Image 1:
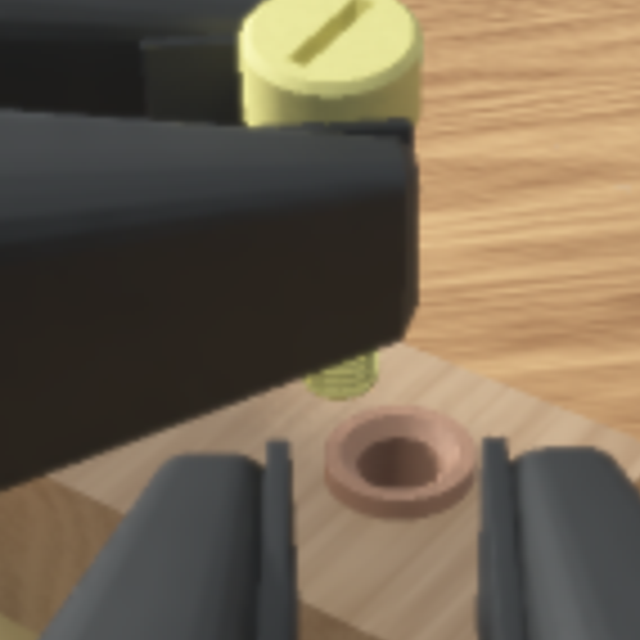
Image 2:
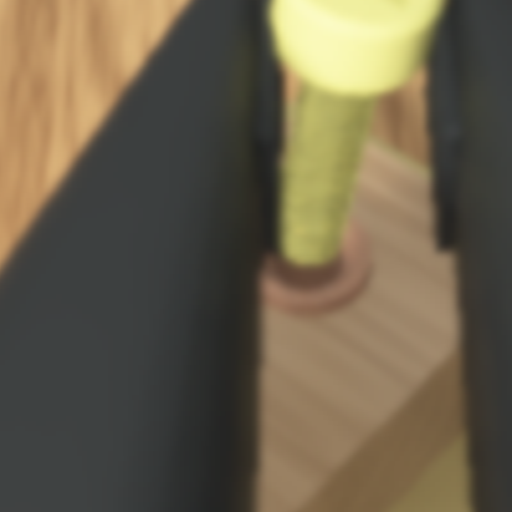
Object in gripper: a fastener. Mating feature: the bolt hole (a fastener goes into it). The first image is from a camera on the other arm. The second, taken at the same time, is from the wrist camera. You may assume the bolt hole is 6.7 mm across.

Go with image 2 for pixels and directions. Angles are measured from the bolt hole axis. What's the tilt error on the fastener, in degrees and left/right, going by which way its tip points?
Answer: 9.0° left
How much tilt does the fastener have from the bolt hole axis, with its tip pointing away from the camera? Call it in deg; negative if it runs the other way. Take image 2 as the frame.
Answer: 1.1
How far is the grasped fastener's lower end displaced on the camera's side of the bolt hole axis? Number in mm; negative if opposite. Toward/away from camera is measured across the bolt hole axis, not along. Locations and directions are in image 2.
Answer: 5
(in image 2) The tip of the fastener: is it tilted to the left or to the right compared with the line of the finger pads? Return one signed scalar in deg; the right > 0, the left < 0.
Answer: -9.0
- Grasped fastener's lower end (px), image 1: (339, 374)
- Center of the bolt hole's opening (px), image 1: (399, 451)
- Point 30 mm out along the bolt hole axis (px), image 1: (400, 99)
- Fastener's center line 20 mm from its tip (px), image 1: (334, 161)
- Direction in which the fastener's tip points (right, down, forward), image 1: [0.01, 0.62, 0.79]
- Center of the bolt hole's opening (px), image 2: (308, 252)
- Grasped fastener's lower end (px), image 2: (307, 238)
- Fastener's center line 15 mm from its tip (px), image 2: (332, 121)
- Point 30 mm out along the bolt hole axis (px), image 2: (295, 11)
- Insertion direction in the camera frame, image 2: [0.02, 0.71, 0.71]
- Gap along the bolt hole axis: 8 mm
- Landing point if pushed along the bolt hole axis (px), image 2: (310, 291)
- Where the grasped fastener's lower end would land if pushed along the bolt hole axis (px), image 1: (341, 457)
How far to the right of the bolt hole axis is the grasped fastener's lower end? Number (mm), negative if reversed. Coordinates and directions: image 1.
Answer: -4
